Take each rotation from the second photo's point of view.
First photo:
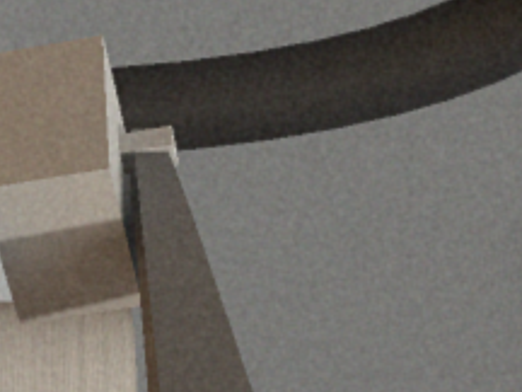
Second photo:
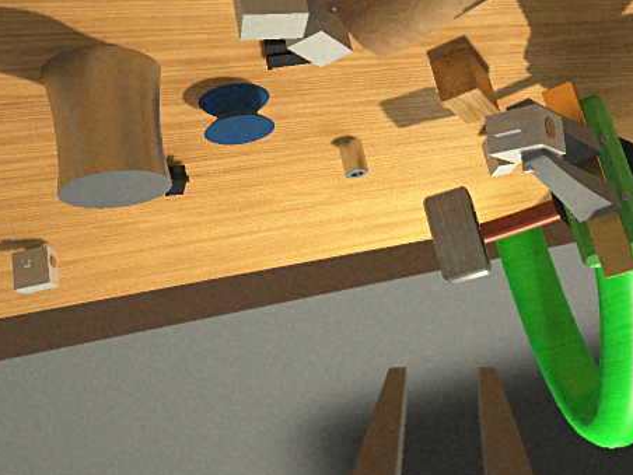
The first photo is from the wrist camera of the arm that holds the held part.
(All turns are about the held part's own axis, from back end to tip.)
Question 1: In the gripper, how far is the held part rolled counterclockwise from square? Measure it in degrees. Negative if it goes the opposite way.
-12
